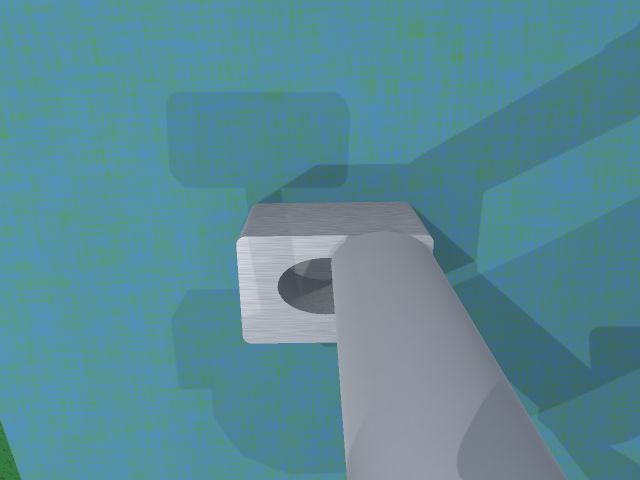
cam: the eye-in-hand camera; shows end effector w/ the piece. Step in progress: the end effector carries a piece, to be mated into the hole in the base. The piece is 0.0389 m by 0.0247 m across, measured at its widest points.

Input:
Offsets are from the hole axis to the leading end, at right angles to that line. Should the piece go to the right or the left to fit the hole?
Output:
It should go to the left.
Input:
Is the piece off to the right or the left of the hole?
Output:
It's off to the right.
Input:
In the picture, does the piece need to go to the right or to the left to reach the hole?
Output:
It needs to go to the left.
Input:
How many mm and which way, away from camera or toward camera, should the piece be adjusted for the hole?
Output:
9.7 mm away from the camera.
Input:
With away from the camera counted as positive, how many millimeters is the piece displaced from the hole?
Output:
-9.7 mm
